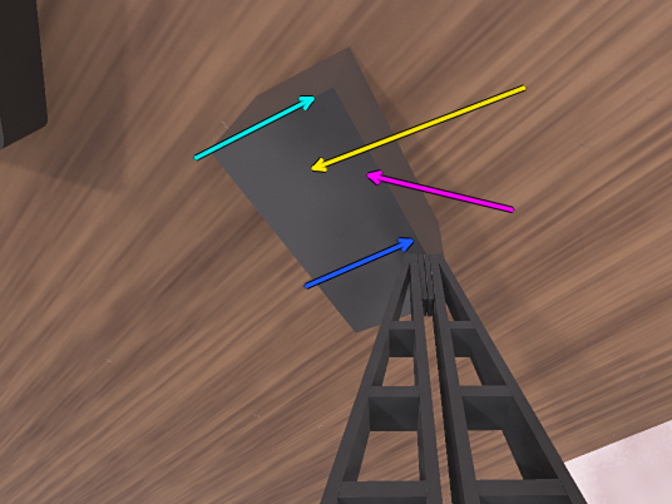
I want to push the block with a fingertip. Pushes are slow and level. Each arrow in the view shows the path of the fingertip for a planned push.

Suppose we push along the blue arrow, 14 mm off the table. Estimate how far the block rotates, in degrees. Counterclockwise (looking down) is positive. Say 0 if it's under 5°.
39

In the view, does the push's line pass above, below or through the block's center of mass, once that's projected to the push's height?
Below it

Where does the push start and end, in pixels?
From [306, 286] to [410, 241]
